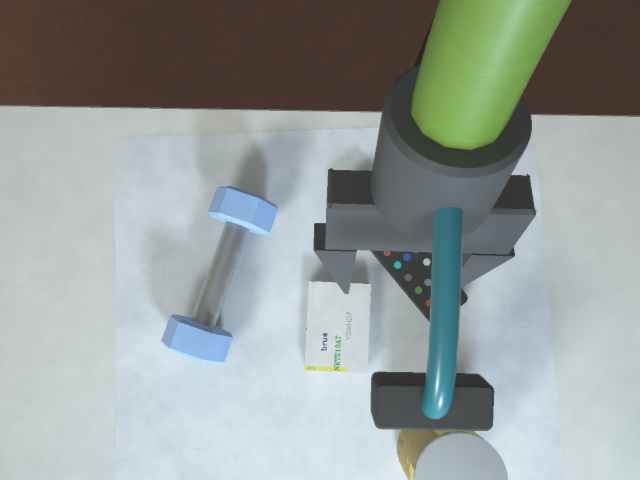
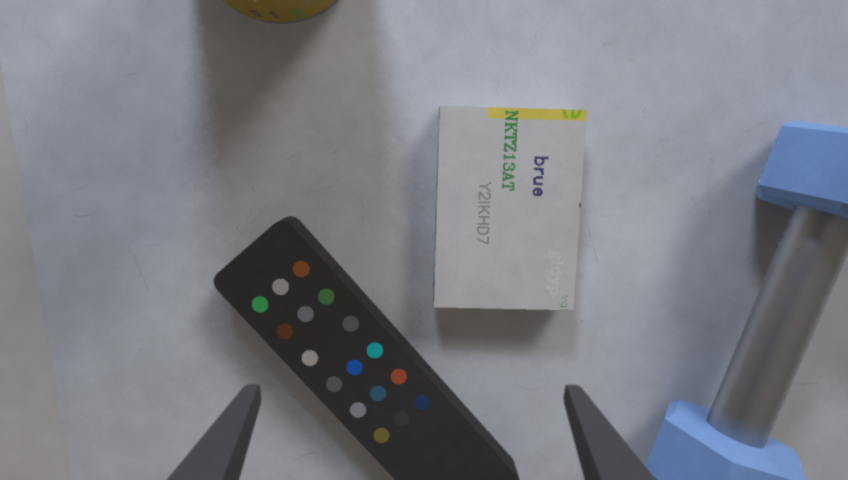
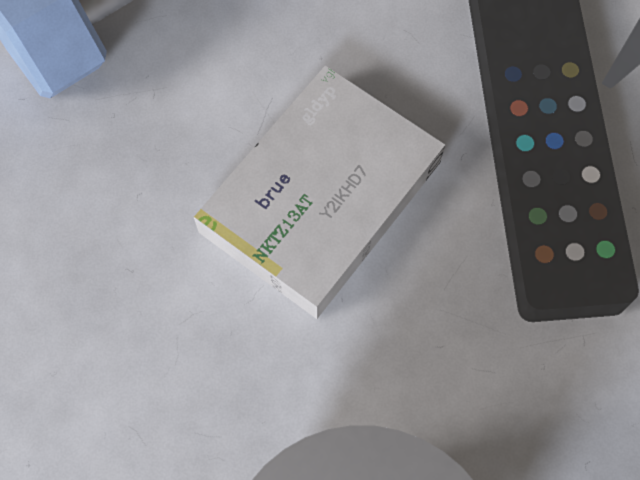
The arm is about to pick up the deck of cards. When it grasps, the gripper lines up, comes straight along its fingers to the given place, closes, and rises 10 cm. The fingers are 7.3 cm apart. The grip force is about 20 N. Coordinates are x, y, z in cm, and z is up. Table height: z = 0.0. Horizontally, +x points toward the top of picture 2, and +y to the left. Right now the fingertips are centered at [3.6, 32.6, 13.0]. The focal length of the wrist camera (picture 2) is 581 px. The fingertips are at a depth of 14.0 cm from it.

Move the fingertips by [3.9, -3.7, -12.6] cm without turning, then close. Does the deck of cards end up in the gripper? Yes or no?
Yes

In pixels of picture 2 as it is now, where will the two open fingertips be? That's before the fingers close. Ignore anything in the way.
[415, 191] and [578, 192]

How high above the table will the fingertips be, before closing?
0.5 cm

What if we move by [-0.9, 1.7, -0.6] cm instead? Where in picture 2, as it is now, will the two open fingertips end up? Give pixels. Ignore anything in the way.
[199, 416] and [488, 416]

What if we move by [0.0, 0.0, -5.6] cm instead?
[304, 321] and [521, 322]

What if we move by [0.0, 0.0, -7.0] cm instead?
[312, 311] and [516, 311]

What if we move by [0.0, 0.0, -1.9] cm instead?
[279, 361] and [546, 362]
